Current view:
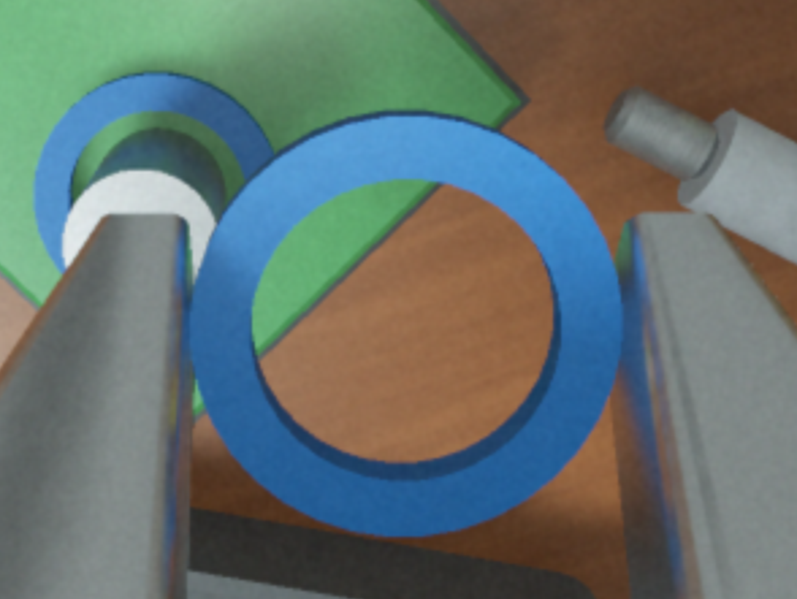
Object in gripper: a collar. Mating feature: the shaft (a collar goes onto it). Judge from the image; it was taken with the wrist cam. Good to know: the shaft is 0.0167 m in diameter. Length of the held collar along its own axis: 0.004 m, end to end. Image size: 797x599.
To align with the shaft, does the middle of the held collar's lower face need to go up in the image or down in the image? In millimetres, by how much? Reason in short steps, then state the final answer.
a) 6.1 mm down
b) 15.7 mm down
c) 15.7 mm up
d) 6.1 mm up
Leading end at [402, 319], shaft at [141, 247]
Gap along the axis ≈ 57.9 mm
Pushed straight on, it lands at [358, 190]
Its miss has a component of 56.2 px up in the image
Scale that way ≈ 9.27 px/mm
Offset = 56.2 / 9.27 = 6.1 mm
Answer: a
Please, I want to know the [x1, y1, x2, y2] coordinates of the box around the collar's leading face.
[194, 110, 610, 514]
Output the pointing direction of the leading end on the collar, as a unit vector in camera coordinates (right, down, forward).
[0.00, -0.27, 0.96]
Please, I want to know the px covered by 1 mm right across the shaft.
9.4
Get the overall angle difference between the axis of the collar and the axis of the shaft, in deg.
1 degree
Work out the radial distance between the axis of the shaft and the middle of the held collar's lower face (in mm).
23.9 mm
